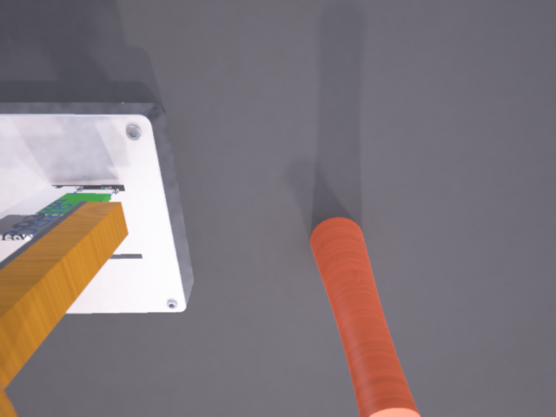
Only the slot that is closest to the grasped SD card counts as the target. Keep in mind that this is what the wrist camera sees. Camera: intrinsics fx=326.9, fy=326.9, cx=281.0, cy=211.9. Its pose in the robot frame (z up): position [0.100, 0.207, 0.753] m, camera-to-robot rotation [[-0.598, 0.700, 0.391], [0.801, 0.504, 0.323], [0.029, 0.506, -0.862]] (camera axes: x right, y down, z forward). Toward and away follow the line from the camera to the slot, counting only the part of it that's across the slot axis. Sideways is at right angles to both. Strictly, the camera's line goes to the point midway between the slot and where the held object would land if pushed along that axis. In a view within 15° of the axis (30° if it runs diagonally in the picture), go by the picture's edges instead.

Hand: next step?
Swing the grasped SD card's tail end 5 deg down in the image, pivoting on its leading end. Move the grasped SD card 0.8 mm down in the image. Then slide it straight in.
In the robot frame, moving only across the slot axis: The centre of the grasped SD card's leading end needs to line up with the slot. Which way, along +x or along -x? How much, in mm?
+x, 0.6 mm
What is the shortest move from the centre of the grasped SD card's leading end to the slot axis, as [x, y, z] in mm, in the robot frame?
[0.6, 0.7, 0.0]
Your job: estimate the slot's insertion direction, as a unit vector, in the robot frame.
[0.00, 0.00, -1.00]
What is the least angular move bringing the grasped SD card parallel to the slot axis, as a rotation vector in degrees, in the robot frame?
[-5, 2, 0]
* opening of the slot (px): [89, 188]
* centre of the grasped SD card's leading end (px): [84, 189]
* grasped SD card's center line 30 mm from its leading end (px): [18, 233]
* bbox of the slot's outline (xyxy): [51, 184, 125, 191]
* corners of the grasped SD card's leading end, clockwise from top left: [48, 186], [118, 186], [119, 192], [49, 191]
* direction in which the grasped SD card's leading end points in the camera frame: [0.02, -0.44, 0.90]
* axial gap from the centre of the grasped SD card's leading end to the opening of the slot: 2.6 mm
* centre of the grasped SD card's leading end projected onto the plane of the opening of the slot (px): [87, 185]
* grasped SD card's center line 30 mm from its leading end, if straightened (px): [27, 240]
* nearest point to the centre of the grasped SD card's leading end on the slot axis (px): [85, 191]
